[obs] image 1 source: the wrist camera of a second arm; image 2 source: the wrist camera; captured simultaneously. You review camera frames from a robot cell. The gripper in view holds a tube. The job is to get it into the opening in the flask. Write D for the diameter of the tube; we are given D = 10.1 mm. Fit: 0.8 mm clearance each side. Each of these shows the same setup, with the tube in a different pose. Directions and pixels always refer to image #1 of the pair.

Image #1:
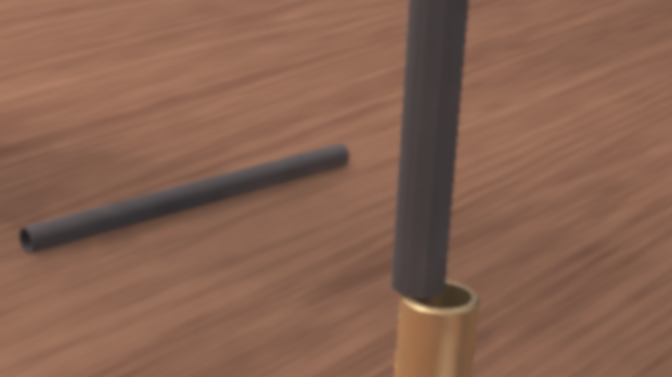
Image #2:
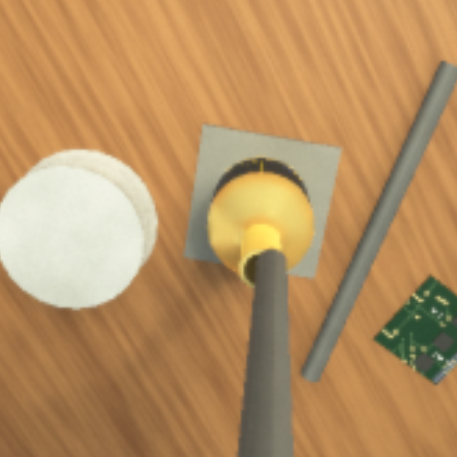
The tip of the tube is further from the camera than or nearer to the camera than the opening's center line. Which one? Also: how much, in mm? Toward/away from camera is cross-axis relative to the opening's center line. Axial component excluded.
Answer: further, 2 mm
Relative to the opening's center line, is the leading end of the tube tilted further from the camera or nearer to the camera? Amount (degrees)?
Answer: further, 2 degrees
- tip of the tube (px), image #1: (418, 285)
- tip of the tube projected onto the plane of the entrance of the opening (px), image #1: (417, 289)
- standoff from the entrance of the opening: 1 mm

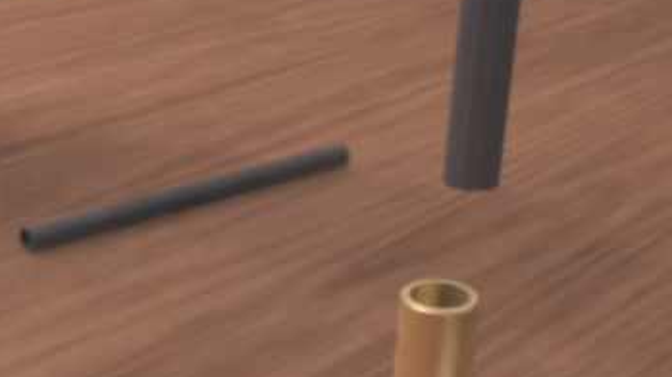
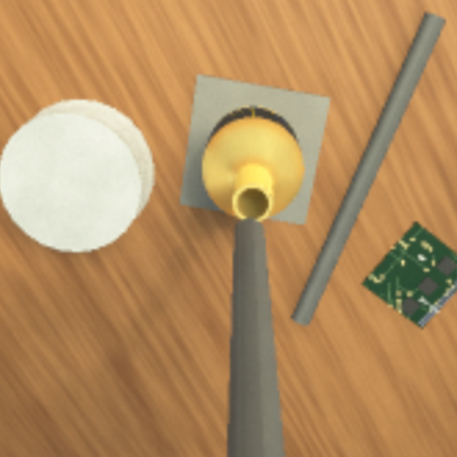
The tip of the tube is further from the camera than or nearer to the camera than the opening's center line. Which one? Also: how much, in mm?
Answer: further, 1 mm
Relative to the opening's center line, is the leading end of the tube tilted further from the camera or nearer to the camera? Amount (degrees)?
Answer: nearer, 1 degree
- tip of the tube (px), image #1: (470, 182)
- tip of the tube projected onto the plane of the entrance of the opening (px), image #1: (459, 295)
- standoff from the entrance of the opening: 22 mm
